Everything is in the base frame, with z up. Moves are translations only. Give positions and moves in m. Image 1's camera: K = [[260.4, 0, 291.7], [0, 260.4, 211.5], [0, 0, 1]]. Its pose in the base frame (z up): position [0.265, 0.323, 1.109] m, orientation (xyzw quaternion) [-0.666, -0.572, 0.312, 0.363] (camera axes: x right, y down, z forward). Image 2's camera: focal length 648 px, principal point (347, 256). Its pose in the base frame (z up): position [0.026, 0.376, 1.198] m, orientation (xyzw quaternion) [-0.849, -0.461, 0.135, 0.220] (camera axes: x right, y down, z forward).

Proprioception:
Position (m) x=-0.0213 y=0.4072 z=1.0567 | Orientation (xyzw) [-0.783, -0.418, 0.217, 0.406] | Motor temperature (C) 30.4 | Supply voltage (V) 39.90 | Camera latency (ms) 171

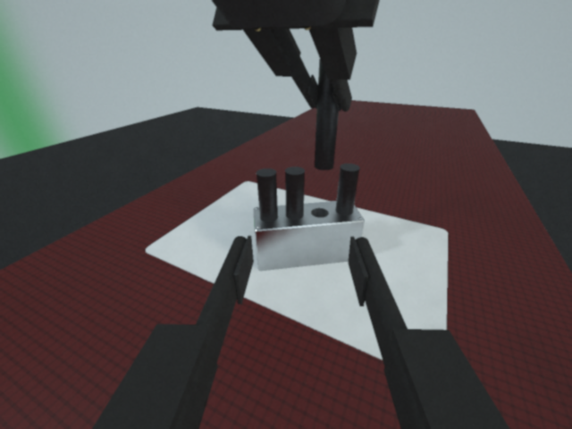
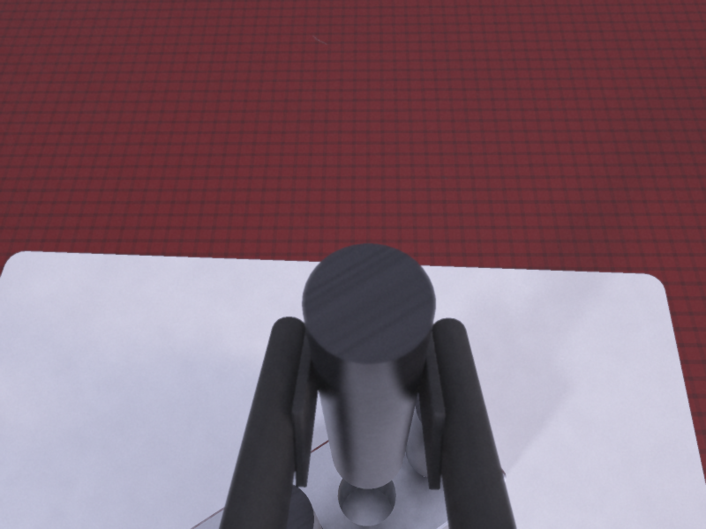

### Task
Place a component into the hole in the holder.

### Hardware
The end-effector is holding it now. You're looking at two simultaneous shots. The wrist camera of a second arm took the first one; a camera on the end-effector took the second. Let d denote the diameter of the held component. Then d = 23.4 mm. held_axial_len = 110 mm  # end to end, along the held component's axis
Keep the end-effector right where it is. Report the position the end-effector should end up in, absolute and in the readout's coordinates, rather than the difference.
x=-0.0213 y=0.4072 z=1.0567
